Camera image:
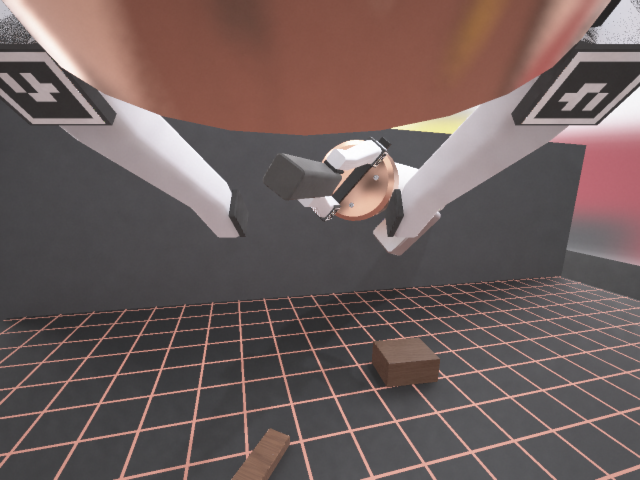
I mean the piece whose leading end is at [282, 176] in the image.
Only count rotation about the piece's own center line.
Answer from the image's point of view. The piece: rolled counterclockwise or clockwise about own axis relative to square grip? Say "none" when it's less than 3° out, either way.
counterclockwise
